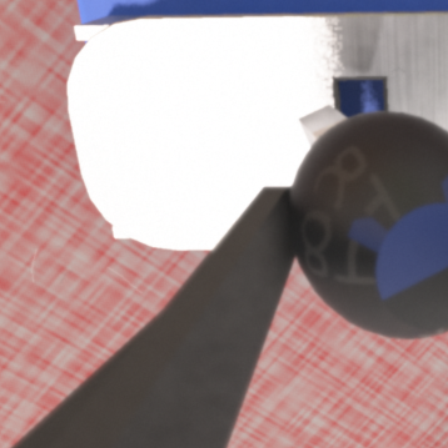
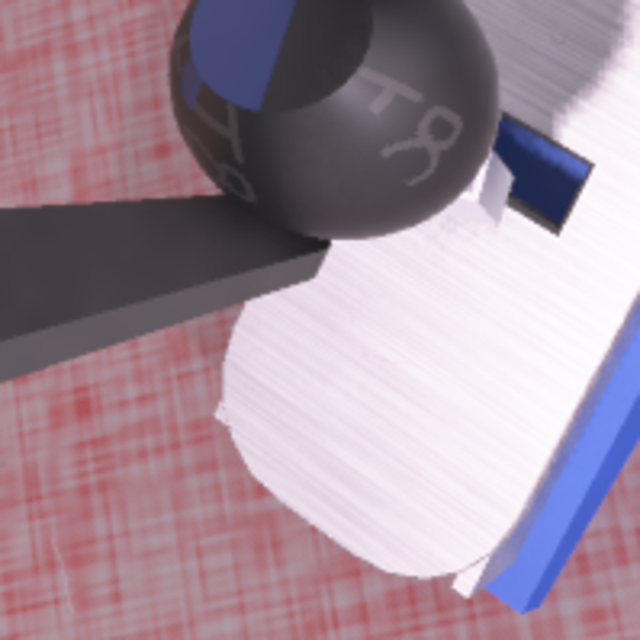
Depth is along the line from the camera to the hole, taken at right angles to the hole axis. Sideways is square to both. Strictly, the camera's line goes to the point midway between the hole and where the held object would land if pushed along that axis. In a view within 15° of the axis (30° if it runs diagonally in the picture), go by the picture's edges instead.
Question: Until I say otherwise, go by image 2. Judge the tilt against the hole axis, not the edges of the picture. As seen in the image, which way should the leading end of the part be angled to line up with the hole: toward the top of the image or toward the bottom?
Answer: top

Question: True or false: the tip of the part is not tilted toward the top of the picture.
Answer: True

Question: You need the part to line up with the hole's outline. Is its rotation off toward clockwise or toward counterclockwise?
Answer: It's off toward counterclockwise.

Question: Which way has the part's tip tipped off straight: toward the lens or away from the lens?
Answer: Away from the lens, by 12°.

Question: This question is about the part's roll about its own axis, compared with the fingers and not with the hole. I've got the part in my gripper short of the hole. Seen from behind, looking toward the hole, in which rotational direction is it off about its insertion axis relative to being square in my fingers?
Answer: Counter-clockwise

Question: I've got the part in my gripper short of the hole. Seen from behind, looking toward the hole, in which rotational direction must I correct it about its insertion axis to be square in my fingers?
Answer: Clockwise

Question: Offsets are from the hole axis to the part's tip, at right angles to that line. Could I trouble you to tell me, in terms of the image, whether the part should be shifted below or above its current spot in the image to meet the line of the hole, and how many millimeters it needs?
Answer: Above, 3 mm

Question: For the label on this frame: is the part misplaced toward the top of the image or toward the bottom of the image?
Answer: Bottom

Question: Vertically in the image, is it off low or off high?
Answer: Low

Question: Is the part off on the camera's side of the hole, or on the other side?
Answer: the other side
